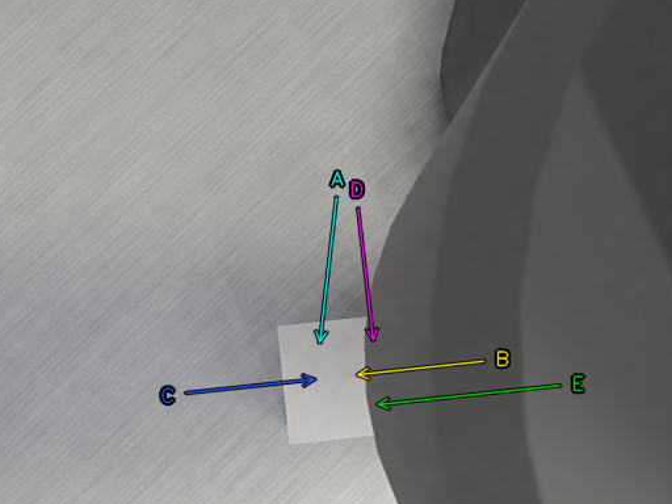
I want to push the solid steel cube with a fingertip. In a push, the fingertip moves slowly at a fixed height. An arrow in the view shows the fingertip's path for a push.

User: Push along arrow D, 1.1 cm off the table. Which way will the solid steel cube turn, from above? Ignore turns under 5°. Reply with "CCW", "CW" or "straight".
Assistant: CW

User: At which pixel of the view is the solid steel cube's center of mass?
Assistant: (338, 377)

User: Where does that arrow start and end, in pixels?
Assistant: From (357, 207) to (373, 339)
